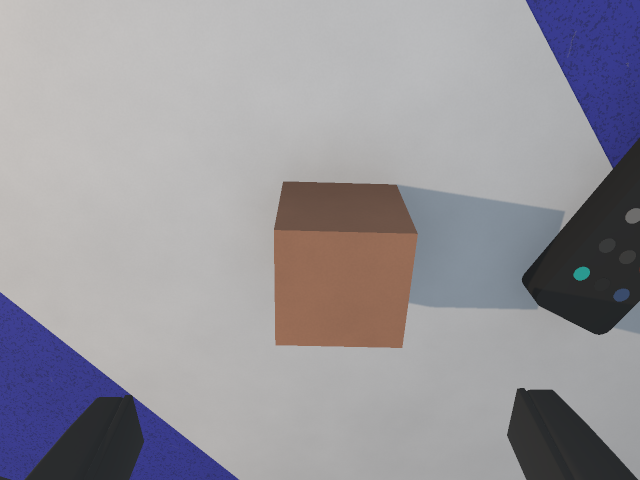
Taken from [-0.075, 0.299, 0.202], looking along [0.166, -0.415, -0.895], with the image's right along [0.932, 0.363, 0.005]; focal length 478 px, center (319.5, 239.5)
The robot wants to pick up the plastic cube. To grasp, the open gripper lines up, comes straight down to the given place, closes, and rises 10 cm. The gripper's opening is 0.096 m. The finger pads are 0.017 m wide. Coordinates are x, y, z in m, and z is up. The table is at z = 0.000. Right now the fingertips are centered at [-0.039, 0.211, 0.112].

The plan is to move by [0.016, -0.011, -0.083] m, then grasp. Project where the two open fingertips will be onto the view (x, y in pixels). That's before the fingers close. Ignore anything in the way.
[235, 294] and [458, 290]

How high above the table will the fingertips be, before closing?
0.028 m

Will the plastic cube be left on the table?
No.

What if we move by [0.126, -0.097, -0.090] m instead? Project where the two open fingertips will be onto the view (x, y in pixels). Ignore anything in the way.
[382, 468] and [556, 465]

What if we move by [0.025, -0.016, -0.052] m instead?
[241, 357] and [495, 352]

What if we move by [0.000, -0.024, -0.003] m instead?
[125, 466] and [462, 460]
